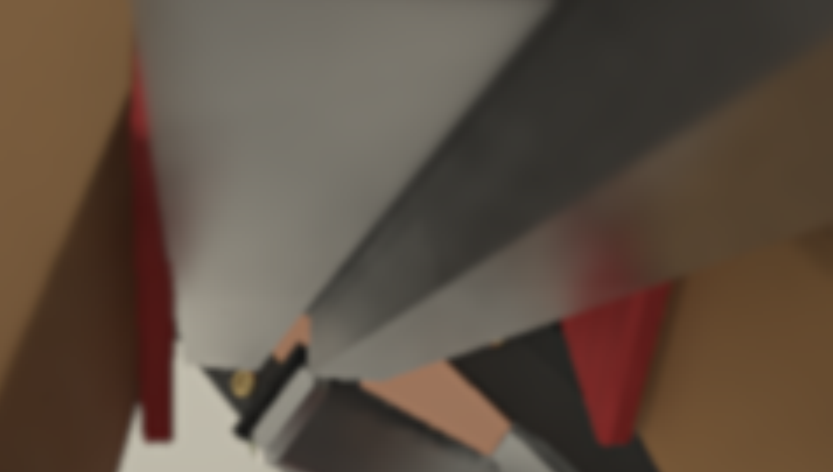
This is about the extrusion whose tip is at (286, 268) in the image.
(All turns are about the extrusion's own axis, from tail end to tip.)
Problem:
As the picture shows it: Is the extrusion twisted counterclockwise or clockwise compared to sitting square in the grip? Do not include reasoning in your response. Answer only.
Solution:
clockwise
